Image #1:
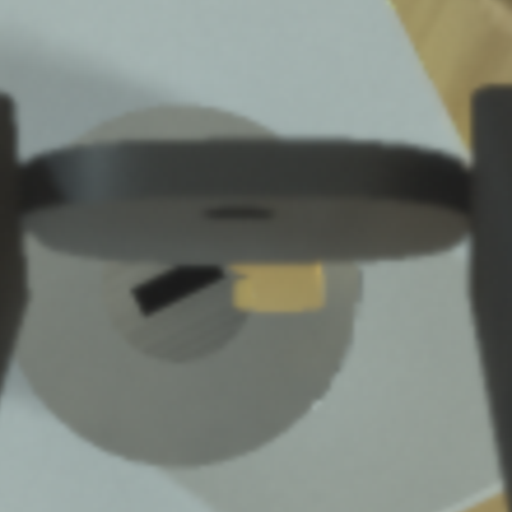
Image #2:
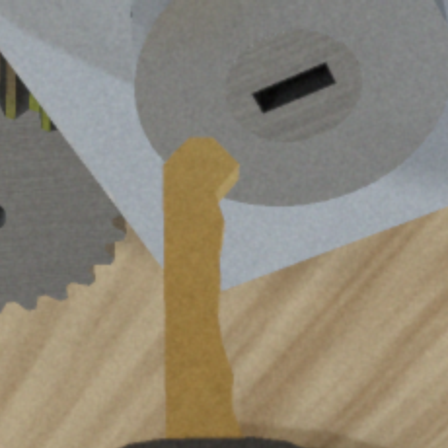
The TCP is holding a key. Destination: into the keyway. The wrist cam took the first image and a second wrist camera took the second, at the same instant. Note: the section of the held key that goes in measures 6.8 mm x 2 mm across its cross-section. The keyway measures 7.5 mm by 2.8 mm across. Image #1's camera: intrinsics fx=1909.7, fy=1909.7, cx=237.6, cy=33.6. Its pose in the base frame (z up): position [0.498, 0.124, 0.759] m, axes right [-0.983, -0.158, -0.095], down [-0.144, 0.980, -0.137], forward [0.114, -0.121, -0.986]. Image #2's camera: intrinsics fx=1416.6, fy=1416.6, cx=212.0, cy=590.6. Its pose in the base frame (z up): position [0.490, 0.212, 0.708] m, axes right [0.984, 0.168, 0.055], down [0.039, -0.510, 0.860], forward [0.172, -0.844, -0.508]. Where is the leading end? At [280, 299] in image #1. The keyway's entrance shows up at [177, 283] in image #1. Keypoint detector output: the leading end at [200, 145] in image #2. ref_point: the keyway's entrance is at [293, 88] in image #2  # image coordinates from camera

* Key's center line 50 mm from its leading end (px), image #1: [239, 185]
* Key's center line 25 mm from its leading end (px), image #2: [206, 386]
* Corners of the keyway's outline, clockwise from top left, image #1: [130, 289], [211, 248], [225, 278], [144, 319]
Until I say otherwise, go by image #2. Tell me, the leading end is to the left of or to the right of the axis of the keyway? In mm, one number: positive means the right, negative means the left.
-9
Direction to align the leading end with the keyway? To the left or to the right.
Right
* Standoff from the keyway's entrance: 9 mm
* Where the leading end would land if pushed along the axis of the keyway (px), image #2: [196, 79]
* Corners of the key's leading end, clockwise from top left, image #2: [189, 137], [212, 137], [212, 152], [189, 153]
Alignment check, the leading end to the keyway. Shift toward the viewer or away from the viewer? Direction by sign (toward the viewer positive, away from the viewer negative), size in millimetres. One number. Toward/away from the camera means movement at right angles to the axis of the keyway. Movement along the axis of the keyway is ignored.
-2
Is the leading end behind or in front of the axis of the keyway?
In front
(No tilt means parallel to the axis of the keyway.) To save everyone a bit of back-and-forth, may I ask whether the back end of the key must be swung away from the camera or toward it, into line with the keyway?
Toward
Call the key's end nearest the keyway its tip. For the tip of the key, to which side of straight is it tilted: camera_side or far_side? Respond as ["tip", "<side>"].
["tip", "camera_side"]
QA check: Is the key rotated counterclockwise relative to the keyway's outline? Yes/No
No
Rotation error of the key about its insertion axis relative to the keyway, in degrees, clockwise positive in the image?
+26
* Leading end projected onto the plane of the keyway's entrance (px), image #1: [288, 299]
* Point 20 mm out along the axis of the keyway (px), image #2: [313, 246]
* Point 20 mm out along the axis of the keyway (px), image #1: [142, 281]
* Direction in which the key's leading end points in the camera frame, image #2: [-0.02, -0.91, 0.40]
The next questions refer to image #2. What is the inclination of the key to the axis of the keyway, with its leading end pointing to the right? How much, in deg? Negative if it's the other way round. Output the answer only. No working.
2
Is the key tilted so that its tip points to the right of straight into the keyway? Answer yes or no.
yes
